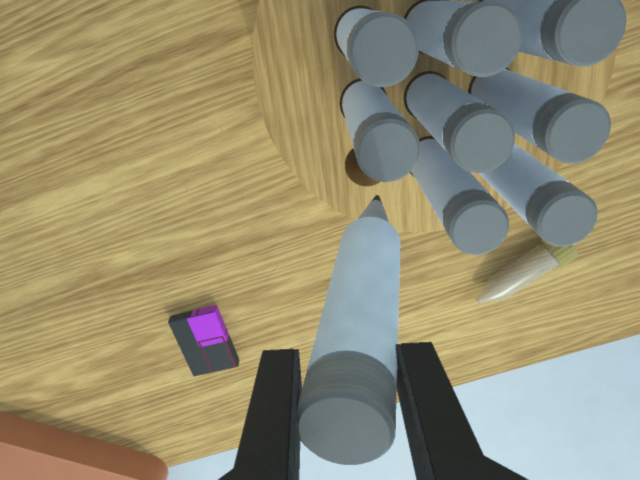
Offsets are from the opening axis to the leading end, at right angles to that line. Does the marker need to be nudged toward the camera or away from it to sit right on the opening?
Toward it
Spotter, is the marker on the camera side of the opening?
No
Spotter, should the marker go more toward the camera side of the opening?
Yes
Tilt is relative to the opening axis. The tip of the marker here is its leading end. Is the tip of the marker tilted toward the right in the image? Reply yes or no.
yes
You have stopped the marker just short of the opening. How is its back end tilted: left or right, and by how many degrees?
Left, 9°
